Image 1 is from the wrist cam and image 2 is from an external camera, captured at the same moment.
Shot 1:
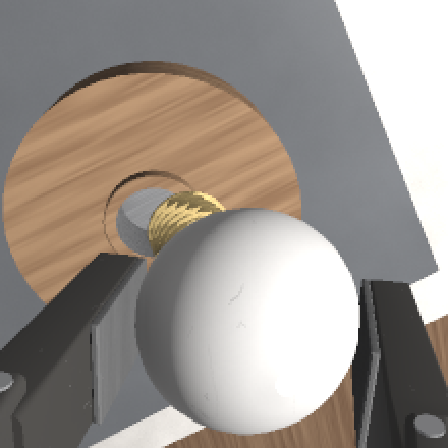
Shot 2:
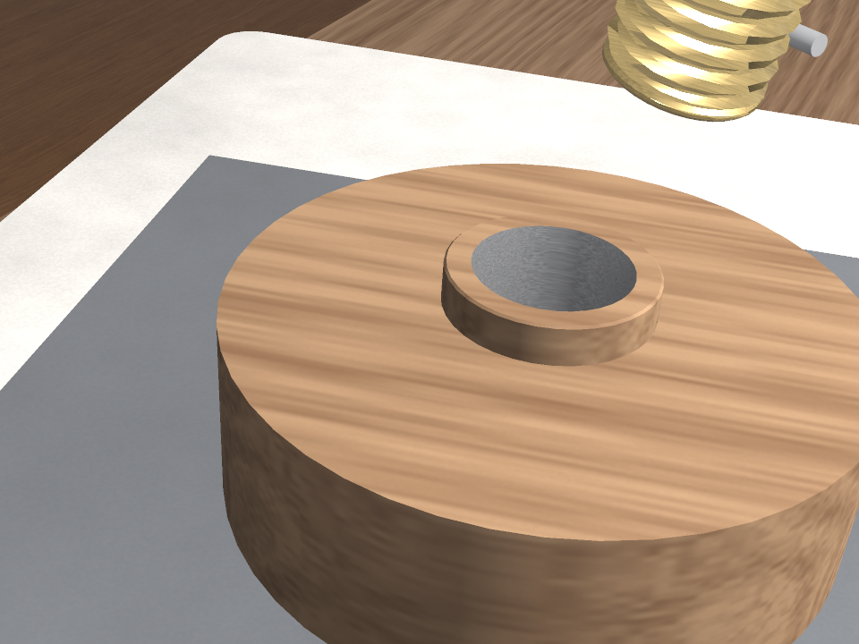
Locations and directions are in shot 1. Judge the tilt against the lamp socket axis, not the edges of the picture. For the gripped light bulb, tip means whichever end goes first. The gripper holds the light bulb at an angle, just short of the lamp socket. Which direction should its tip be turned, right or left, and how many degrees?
Right, 13 degrees

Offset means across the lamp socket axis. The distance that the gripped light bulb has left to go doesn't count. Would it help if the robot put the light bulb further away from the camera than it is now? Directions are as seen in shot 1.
Yes

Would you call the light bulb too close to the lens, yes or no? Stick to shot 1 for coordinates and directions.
Yes

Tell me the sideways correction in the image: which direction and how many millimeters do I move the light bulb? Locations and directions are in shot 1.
Left, 11 mm

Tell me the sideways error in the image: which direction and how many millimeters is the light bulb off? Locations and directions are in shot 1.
Right, 11 mm
